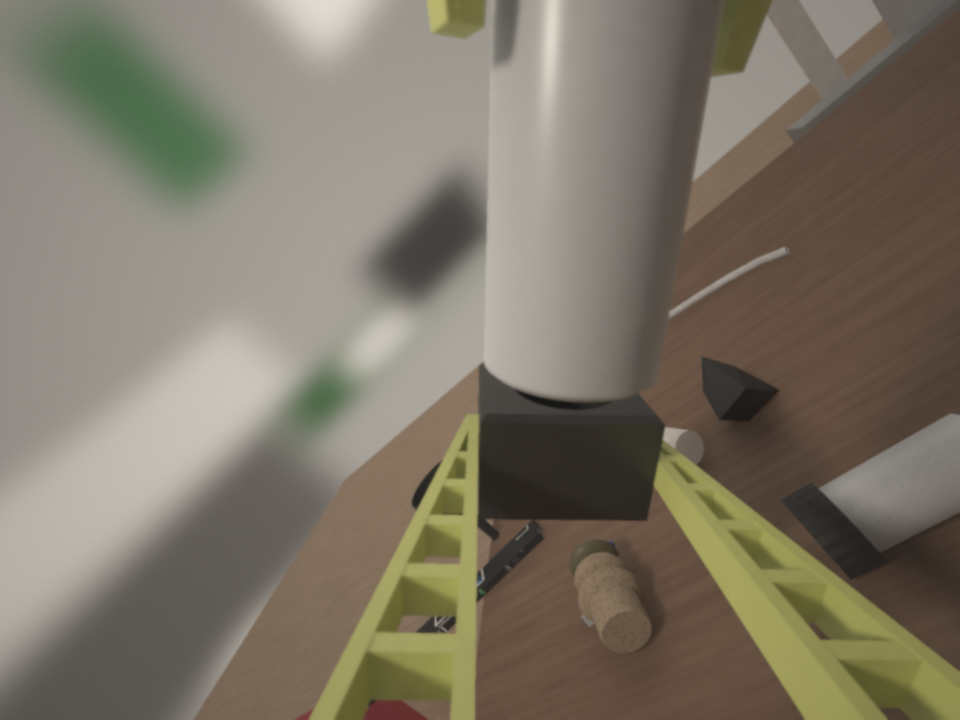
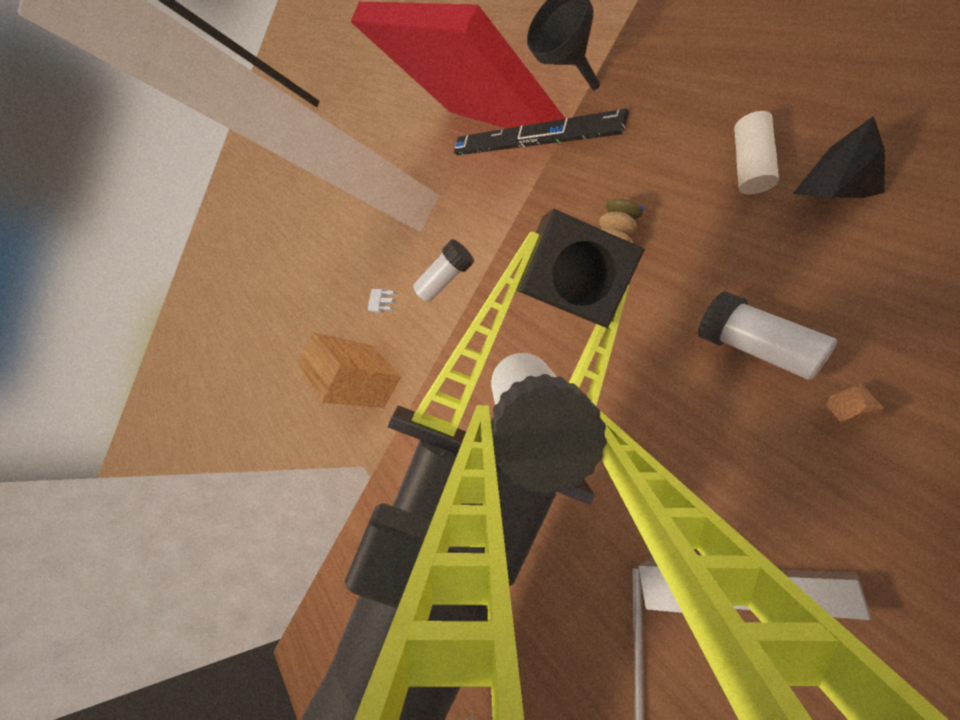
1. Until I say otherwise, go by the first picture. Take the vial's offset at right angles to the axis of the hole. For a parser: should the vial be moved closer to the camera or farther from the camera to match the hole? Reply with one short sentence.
It should be moved farther from the camera.
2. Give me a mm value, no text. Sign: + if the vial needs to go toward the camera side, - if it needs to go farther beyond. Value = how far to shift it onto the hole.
-52.0
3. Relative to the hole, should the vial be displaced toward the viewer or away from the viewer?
Away from the viewer
